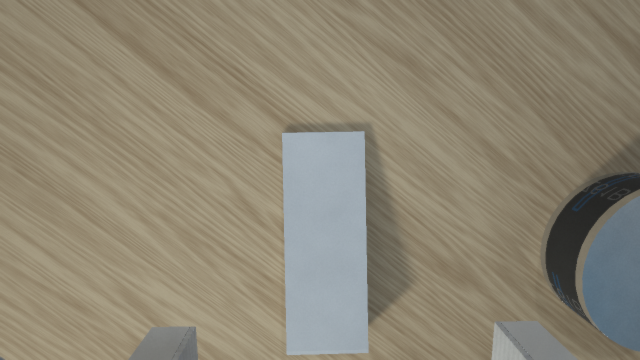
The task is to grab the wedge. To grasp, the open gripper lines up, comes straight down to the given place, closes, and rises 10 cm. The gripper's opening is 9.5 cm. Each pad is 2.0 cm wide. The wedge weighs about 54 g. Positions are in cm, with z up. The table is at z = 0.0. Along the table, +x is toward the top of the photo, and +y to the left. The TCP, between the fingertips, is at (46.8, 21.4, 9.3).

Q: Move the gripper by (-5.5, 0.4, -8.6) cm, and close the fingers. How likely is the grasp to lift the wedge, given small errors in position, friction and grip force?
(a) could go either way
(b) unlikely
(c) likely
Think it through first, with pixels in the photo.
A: Open fingertips: (240, 349) and (409, 346)
Their height above the table: 0.6 cm
Way in: clear.
The fingers overlap it by 1.5 cm from their tips.
Width at the pads: 4.1 cm
Once gripped, the pads press on it head-on.
Weight: about 54 g
Center of mass: (325, 266), 4.2 cm horizontally from the middle of where it's gripped
The pads can hold that.
Answer: c
